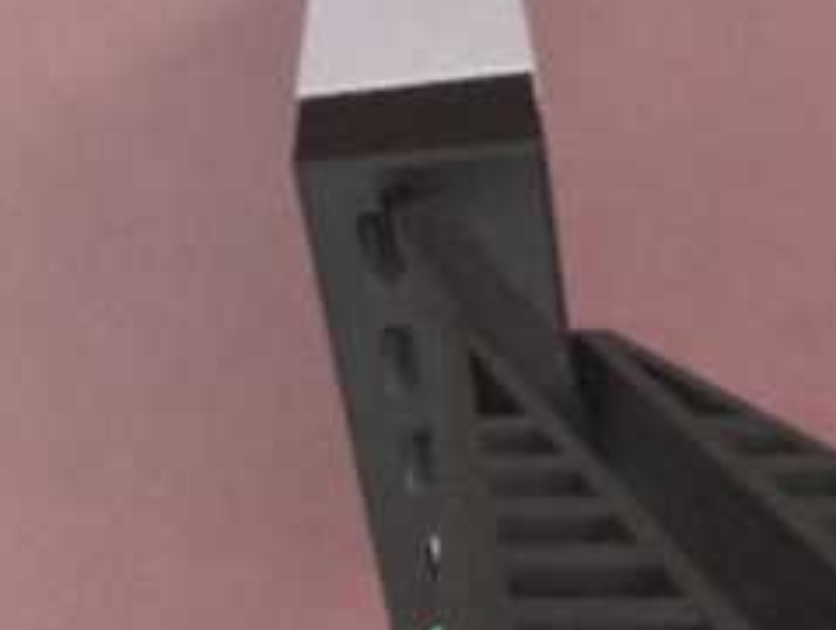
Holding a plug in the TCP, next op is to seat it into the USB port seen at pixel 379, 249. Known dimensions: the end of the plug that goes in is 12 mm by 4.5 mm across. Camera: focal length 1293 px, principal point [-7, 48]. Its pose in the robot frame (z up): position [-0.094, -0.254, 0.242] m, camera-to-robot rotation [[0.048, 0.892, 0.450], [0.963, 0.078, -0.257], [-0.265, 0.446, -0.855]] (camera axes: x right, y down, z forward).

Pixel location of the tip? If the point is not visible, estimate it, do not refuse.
[402, 223]
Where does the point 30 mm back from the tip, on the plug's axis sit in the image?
[480, 326]
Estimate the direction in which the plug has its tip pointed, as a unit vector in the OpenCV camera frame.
[0.00, -0.28, 0.96]
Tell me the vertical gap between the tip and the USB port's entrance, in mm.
3.2 mm
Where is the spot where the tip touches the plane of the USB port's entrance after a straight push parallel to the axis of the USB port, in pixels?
[402, 210]
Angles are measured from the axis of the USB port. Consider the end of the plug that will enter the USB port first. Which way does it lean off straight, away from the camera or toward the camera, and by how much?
Away from the camera, 10°
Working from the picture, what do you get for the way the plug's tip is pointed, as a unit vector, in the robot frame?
[0.19, -0.27, -0.94]
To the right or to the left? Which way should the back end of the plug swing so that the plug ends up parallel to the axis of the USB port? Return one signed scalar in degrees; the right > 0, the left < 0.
-16
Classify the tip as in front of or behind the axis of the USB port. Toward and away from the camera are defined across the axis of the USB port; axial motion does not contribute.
In front
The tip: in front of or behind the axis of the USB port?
In front
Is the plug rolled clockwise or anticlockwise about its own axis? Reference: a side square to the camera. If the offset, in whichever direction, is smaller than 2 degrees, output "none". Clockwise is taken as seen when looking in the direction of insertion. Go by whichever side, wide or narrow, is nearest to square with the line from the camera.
Clockwise
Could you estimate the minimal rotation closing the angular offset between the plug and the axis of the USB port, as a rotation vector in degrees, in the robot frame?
[16, 11, 0]
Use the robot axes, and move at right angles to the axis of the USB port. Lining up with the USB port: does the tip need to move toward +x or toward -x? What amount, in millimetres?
+x, 7.1 mm
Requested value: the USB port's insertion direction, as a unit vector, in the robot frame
[0.00, 0.00, -1.00]
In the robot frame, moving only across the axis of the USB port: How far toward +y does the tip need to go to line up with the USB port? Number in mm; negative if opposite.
-2.6
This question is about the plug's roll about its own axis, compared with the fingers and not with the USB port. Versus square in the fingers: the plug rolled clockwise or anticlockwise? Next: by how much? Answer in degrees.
Anticlockwise, 19 degrees
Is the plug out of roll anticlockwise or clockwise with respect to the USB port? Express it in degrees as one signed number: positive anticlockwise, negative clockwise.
5
